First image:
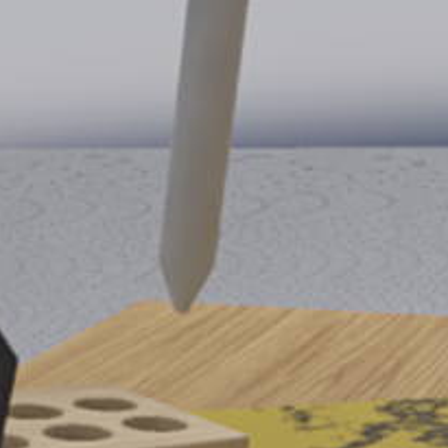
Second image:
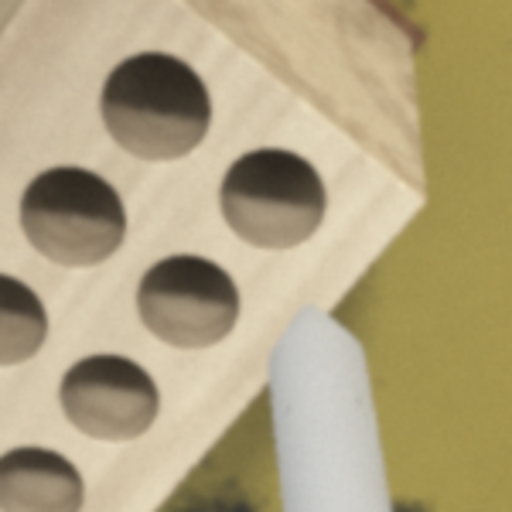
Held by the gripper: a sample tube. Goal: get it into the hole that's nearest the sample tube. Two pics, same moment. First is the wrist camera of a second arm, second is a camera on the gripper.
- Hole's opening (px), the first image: (154, 423)
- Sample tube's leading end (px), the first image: (180, 310)
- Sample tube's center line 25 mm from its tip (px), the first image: (196, 182)
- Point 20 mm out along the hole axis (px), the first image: (160, 321)
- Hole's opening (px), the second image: (272, 201)
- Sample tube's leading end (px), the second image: (309, 313)
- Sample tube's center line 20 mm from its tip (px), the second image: (325, 423)
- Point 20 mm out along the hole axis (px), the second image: (267, 269)
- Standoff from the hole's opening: 23.2 mm
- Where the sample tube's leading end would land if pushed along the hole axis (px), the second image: (311, 232)
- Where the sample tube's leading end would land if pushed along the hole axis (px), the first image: (172, 430)

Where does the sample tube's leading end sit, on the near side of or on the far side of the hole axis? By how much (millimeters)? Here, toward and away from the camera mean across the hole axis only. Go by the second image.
3.5 mm to the far side

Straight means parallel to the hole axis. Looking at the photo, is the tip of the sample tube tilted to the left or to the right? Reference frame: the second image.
To the left.

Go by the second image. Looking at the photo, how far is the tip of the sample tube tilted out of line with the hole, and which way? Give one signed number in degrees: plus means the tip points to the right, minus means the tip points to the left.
-6°

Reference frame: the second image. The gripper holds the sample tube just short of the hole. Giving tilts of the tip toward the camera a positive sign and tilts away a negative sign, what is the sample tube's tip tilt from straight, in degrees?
+10°

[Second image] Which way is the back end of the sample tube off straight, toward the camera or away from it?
Away from the camera, by 10°.

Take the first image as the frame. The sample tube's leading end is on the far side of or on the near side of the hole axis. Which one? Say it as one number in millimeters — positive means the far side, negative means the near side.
-4.9

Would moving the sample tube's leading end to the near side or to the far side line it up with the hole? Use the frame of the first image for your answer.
Far side

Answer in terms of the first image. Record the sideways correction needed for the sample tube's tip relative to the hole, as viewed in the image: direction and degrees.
Right, 3°

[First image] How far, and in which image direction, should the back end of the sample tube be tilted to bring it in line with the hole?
3° to the left
